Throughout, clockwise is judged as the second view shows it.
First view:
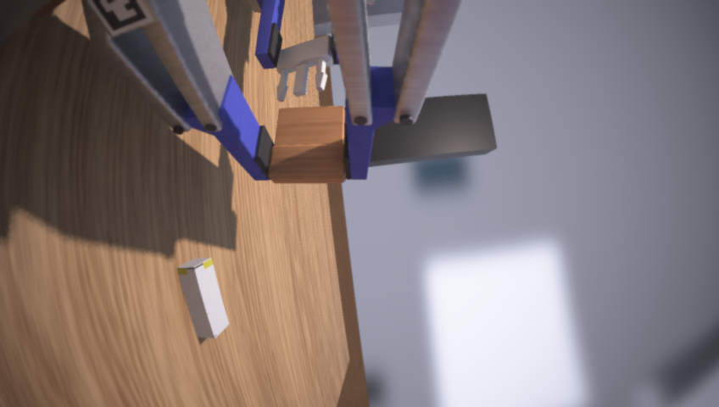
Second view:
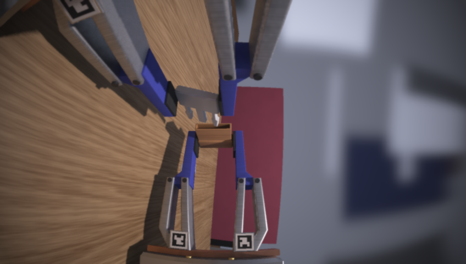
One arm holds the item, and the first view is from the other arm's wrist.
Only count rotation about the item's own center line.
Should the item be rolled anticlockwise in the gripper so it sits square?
Yes
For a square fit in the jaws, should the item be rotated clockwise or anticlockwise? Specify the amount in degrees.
Anticlockwise, 18°
